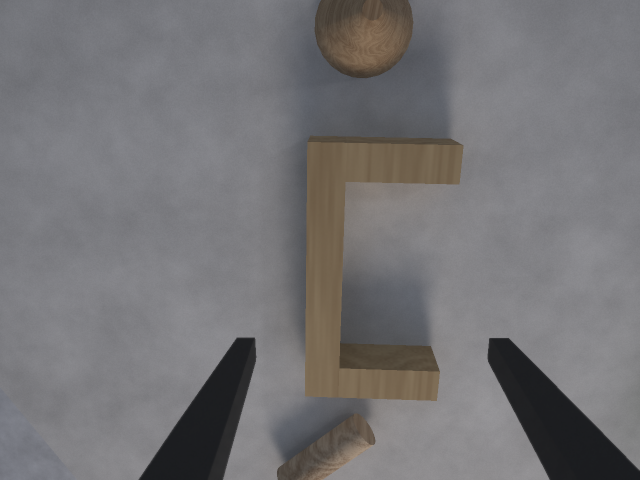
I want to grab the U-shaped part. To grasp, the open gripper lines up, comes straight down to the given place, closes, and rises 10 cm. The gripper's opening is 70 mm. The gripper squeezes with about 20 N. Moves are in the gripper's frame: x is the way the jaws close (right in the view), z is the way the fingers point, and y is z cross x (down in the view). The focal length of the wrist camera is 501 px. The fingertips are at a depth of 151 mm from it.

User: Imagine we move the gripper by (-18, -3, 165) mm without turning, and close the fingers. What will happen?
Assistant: It's held firmly, and lifts cleanly.
